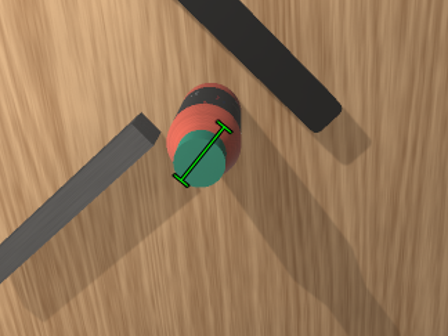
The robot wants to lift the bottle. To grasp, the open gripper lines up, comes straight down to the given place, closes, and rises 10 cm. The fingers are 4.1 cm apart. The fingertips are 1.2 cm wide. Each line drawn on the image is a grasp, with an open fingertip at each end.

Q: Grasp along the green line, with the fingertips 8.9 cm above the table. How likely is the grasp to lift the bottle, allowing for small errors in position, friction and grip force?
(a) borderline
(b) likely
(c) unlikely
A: b
